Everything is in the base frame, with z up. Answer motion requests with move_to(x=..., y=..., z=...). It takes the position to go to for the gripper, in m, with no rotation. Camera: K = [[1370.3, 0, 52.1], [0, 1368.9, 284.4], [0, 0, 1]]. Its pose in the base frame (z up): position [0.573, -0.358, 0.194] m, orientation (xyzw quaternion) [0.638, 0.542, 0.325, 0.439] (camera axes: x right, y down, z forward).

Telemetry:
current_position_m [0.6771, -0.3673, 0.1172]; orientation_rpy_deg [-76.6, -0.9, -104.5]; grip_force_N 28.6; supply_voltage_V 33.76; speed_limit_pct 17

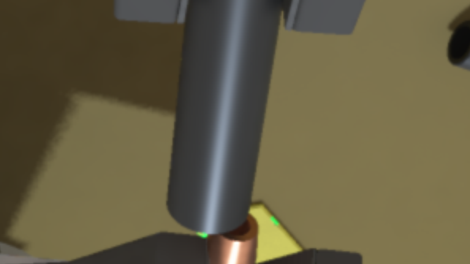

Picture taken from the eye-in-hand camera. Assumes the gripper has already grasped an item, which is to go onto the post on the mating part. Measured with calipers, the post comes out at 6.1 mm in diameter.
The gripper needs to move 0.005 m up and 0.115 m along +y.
move_to(x=0.6771, y=-0.2523, z=0.1222)

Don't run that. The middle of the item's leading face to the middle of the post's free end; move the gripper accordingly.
move_to(x=0.6797, y=-0.3645, z=0.1182)
